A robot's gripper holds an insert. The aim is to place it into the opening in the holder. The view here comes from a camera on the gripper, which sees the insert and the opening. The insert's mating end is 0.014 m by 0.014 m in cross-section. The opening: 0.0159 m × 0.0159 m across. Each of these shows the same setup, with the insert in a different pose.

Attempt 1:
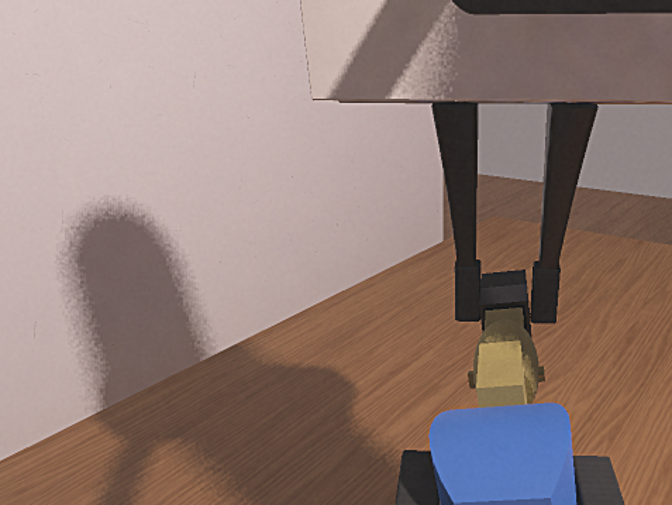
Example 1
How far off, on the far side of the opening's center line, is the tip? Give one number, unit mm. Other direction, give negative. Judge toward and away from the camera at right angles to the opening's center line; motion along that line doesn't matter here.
0

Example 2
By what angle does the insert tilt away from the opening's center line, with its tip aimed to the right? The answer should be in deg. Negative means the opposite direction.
0

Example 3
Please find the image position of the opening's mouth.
(505, 324)

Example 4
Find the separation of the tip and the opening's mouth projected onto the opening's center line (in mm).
0

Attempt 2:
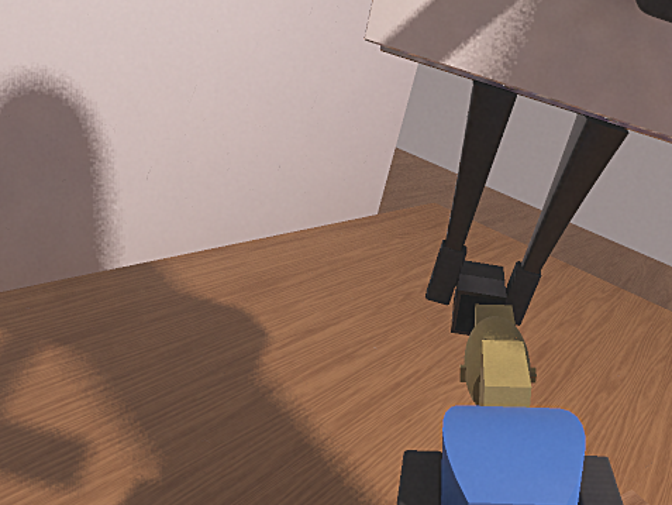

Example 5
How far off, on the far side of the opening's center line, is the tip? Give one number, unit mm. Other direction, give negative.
1

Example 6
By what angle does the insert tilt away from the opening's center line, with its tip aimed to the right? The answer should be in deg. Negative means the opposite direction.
-1

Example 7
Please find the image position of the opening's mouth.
(478, 315)

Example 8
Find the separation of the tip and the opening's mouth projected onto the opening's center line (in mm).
2

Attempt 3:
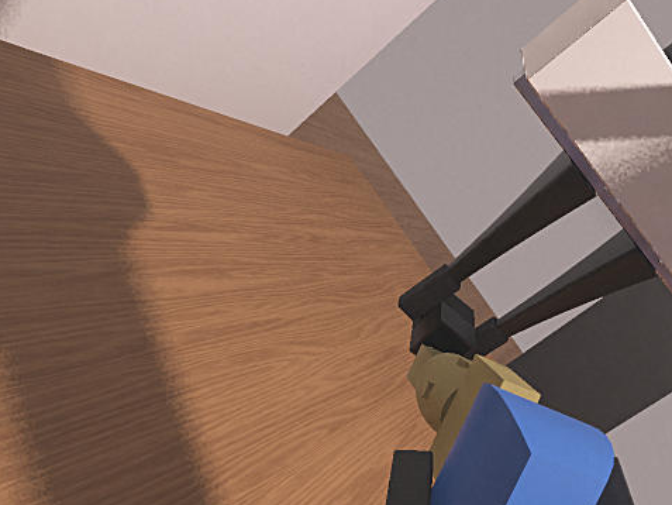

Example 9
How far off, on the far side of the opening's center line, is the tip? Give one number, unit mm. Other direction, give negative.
5

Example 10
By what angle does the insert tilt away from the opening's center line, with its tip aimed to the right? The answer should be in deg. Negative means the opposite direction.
-15

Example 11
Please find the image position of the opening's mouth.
(442, 349)

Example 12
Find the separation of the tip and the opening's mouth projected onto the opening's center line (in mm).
4

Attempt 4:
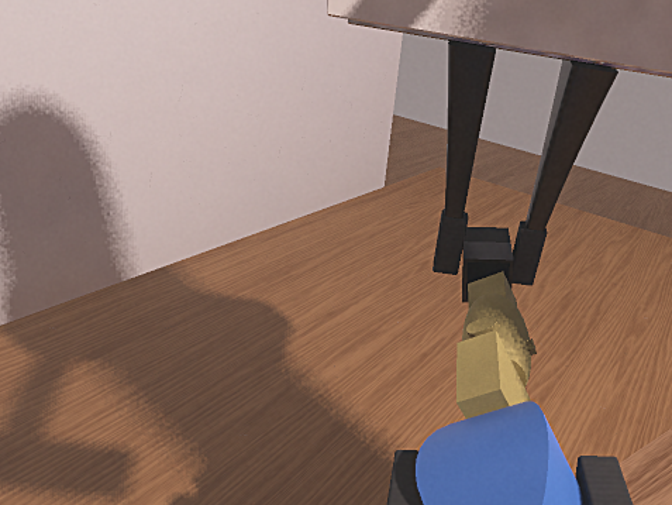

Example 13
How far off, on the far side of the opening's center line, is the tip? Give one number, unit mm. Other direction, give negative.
2

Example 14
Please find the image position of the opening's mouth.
(487, 281)

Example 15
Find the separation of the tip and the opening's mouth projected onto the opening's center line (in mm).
5

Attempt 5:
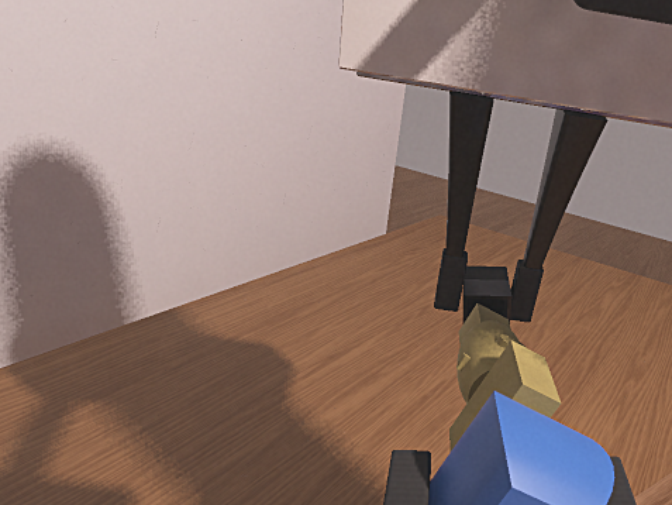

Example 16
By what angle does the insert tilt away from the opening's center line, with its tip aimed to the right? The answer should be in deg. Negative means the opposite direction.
-3

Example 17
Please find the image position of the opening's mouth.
(486, 317)

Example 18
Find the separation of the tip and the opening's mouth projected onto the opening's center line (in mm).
6

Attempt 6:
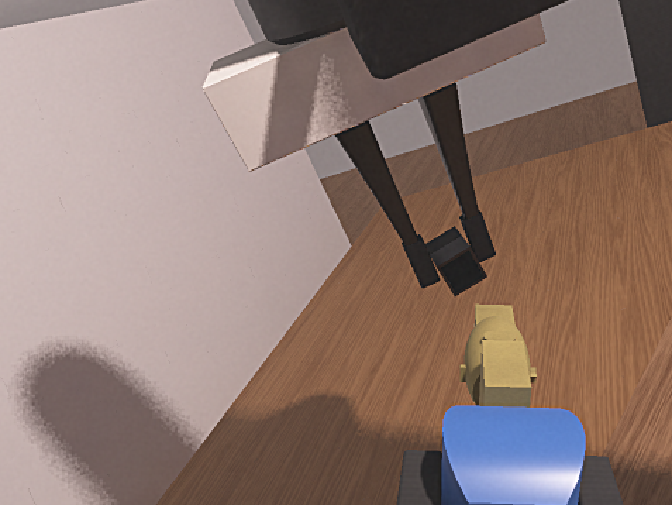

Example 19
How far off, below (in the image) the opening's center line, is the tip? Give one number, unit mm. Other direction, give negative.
-5

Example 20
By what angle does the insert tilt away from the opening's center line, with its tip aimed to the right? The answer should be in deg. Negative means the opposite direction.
14

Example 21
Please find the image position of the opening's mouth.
(462, 272)

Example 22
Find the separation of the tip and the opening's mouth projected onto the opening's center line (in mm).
61

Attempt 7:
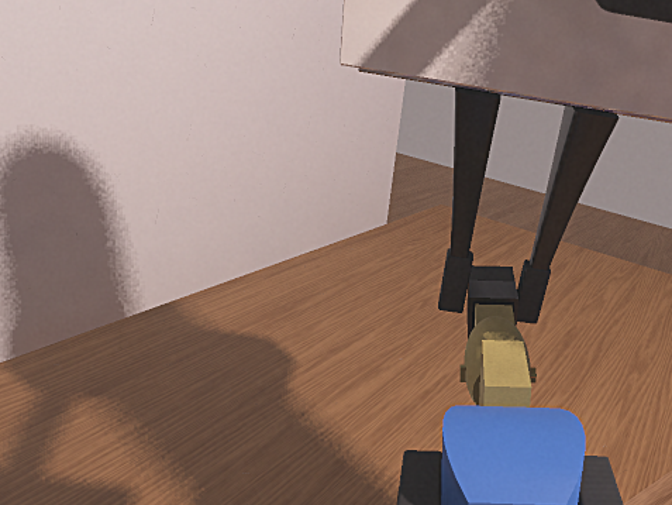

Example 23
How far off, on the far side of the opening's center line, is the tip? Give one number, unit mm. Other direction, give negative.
0

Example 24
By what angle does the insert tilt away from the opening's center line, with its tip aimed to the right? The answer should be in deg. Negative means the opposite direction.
0

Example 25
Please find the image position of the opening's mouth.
(492, 320)

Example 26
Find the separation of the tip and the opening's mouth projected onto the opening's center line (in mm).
0

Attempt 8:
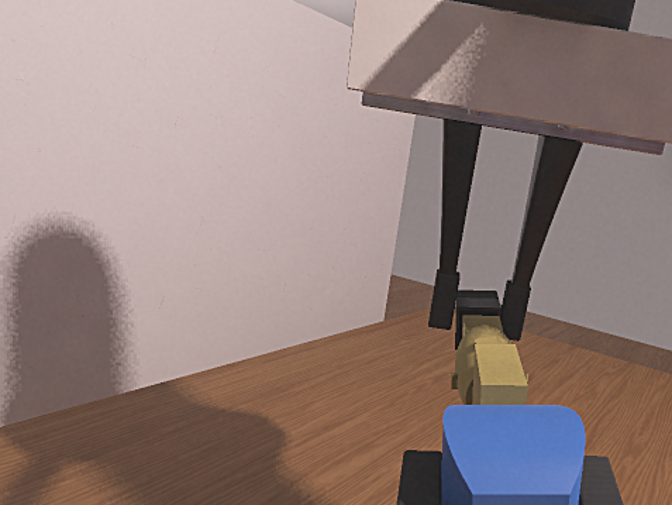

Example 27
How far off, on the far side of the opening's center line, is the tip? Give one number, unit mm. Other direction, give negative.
-4

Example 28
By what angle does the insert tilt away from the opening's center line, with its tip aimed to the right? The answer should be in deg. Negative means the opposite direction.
-2

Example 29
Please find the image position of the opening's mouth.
(477, 329)

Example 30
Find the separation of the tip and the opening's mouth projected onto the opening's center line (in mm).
18
